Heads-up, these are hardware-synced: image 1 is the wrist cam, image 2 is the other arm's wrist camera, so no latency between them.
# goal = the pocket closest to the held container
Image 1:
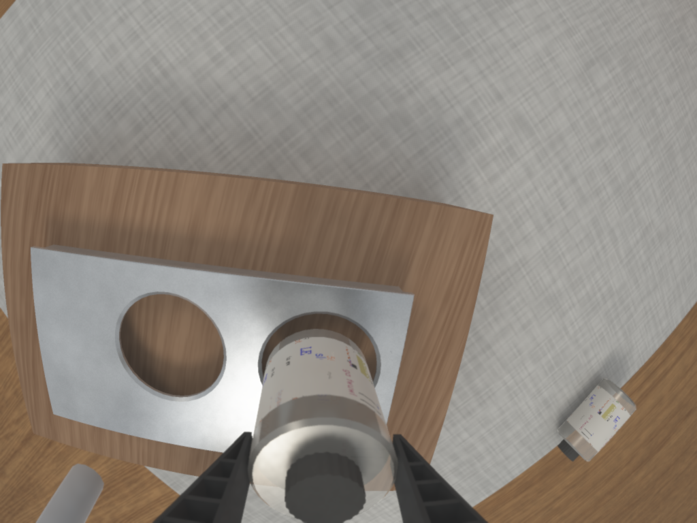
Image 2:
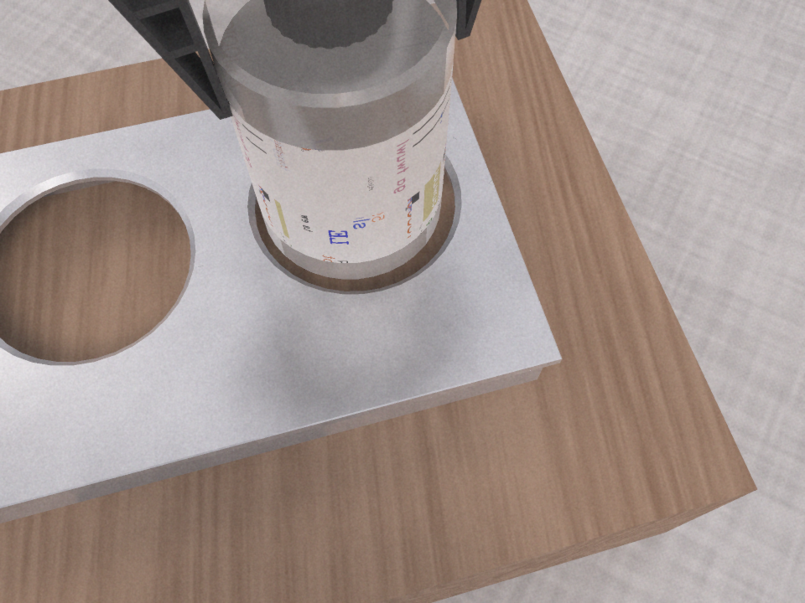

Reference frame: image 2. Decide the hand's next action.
It's lined up and straight, so push it straight in.
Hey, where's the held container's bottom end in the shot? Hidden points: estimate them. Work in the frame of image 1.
(316, 374)
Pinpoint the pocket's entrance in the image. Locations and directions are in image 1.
(319, 369)
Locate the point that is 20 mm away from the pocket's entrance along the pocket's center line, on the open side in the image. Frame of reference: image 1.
(321, 387)
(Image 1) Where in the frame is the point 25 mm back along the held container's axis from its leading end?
(318, 397)
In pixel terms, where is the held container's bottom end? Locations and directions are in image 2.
(352, 203)
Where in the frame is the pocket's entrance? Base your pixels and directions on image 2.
(354, 198)
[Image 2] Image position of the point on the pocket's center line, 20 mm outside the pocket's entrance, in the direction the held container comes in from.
(351, 162)
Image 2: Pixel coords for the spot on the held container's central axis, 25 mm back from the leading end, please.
(347, 157)
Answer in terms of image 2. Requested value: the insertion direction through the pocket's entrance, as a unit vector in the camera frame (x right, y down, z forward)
[-0.01, 0.42, 0.91]
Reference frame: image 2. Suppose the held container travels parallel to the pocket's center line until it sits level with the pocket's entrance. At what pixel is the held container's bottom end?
(352, 205)
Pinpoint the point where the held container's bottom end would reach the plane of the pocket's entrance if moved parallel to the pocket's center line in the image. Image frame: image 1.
(316, 373)
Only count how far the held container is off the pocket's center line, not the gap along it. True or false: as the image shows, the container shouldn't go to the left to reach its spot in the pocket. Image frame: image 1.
True
